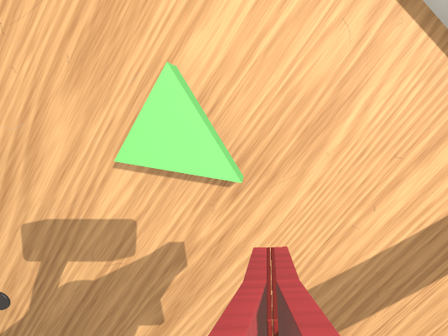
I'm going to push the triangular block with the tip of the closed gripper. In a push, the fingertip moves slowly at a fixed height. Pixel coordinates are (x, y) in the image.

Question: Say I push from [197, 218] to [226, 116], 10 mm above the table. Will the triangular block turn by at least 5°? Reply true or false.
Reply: true

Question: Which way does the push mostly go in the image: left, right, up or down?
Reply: up
